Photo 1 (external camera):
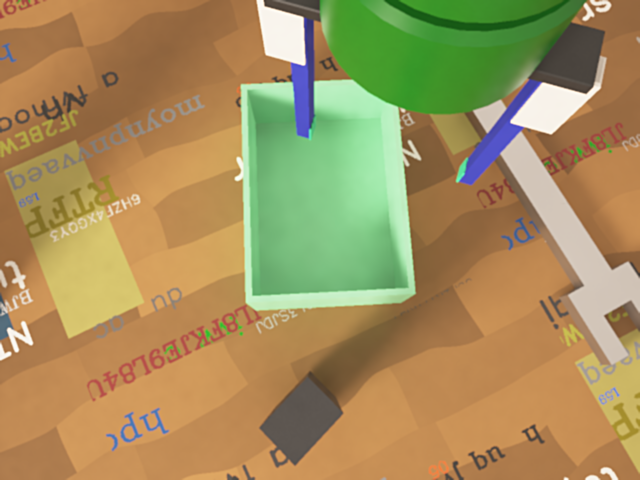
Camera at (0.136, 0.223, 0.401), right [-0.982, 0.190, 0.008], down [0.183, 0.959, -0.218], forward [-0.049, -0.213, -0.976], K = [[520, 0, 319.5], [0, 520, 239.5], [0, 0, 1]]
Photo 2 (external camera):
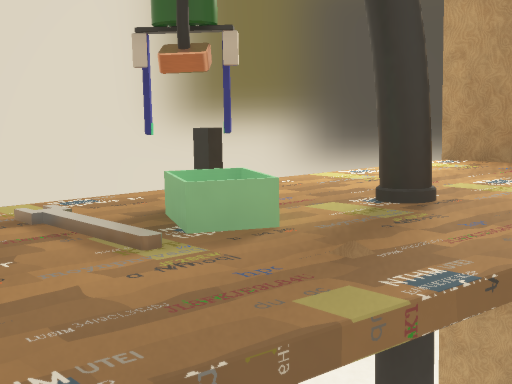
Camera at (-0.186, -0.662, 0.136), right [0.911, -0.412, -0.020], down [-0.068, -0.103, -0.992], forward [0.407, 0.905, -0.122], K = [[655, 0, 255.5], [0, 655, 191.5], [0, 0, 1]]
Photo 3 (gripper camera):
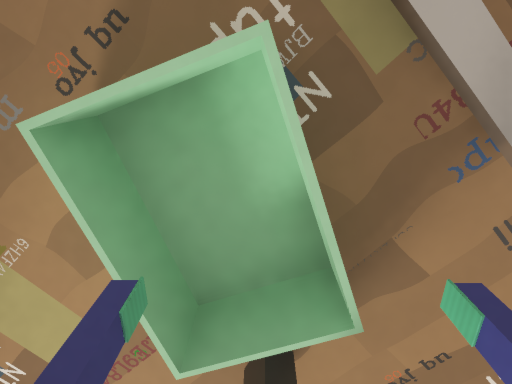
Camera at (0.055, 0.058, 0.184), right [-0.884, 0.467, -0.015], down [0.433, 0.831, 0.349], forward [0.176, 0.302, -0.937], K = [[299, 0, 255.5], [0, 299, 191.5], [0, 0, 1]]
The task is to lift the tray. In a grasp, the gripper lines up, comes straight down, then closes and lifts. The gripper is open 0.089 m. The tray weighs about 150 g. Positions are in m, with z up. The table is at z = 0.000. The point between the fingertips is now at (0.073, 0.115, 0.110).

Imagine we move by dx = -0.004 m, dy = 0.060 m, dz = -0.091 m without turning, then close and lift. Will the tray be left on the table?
No
